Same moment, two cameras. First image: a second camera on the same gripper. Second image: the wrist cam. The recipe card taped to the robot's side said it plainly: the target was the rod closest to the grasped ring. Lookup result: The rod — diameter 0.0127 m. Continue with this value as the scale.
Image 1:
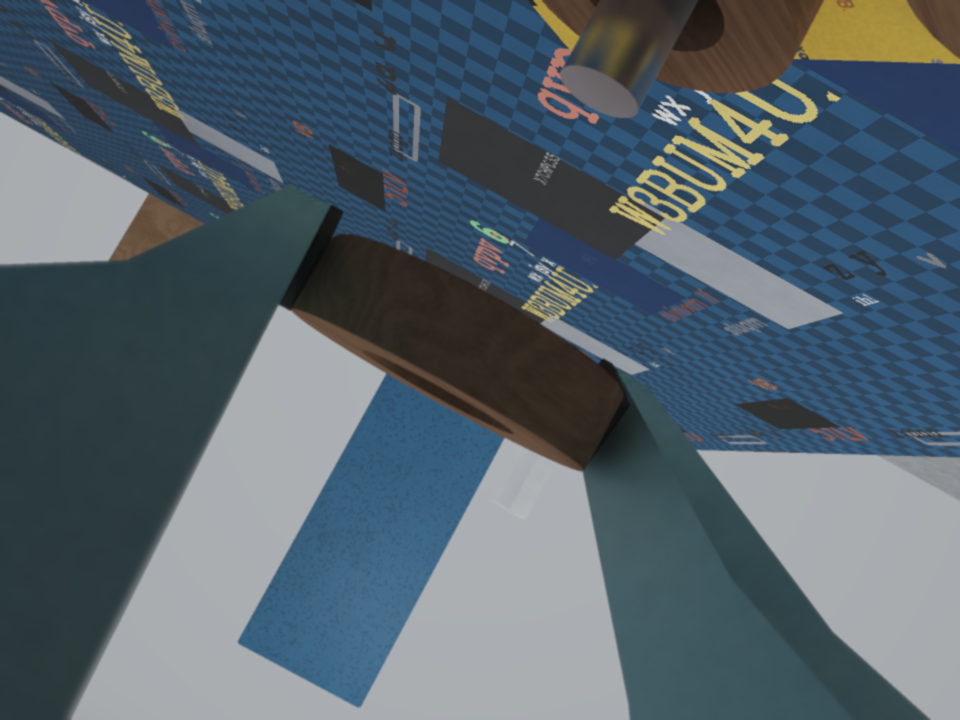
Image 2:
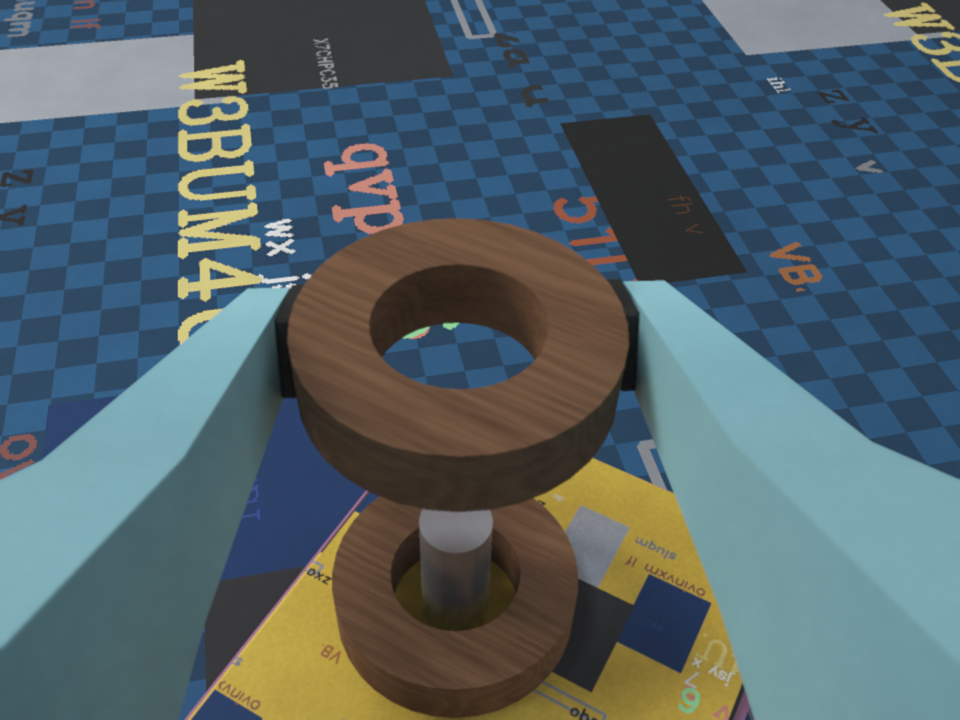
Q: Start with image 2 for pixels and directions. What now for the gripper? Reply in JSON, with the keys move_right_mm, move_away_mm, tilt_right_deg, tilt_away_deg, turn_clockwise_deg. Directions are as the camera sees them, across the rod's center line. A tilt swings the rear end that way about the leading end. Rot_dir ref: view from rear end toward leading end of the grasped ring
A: {"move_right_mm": -0.1, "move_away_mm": 2.5, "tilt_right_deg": 0, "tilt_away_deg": 0, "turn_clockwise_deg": 0}

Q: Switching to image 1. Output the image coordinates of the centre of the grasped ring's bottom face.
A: [477, 319]

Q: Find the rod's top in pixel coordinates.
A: [598, 92]

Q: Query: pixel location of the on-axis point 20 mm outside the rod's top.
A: [534, 209]

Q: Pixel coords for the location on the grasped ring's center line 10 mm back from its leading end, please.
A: [442, 382]

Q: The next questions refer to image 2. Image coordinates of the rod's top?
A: [456, 521]

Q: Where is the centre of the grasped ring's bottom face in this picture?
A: [458, 381]

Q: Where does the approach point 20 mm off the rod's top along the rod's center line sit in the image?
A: [456, 448]

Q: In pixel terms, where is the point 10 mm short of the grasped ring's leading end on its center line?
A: [458, 331]

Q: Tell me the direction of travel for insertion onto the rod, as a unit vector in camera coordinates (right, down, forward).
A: [-0.02, 0.70, 0.72]

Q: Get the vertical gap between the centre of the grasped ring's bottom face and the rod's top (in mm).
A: 38.3

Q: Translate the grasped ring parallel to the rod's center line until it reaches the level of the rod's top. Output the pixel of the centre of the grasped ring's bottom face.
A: [456, 533]

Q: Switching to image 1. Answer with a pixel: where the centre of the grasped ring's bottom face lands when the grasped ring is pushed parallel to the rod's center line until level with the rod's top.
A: [604, 87]

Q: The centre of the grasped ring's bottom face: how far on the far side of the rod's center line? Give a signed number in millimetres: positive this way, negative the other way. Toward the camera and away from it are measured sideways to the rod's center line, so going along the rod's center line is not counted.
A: -2.4

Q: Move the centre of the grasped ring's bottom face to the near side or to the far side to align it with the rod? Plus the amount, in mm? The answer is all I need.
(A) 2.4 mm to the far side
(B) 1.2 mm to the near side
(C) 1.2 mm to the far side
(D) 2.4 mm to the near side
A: A
